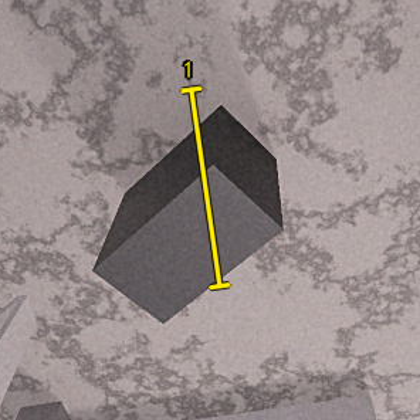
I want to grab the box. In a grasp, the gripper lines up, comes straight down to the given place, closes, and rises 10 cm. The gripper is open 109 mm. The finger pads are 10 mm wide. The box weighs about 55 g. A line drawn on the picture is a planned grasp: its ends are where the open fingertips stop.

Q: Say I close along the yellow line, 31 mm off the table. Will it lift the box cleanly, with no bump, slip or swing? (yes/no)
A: yes
